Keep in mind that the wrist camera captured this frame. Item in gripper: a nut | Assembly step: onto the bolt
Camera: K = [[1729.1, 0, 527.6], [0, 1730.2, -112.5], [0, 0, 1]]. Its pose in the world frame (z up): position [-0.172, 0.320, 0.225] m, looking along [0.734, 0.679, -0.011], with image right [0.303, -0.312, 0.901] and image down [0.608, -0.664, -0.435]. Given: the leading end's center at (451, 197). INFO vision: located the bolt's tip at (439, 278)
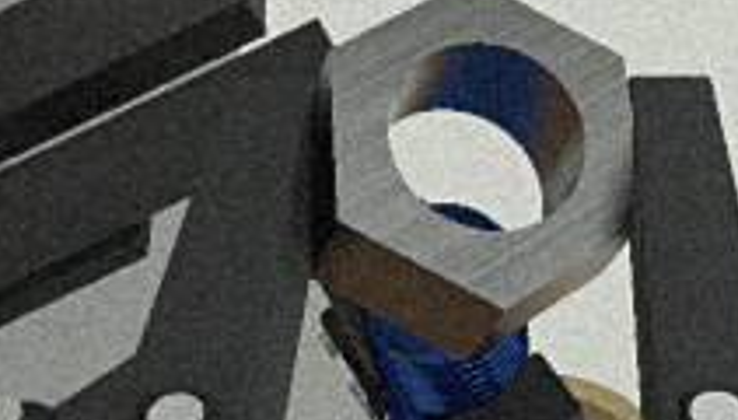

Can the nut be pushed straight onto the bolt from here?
Not yet. Tilt the nut's back end 16° left and 4° farther from the camera, pivoting on its leading end. Move the nut 2.6 mm left and 4.2 mm closer to the camera. Then push it straight on.
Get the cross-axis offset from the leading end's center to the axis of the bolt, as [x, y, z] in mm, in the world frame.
[-0.1, -3.7, -3.3]
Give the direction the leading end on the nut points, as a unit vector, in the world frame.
[0.84, 0.28, -0.47]
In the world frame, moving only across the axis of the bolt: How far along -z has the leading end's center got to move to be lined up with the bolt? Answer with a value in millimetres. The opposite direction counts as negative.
3.3
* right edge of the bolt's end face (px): (517, 265)
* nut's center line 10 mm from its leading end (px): (472, 161)
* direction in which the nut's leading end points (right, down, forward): [-0.26, 0.53, 0.81]
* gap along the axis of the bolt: 12.1 mm
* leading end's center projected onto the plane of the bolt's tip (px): (457, 240)
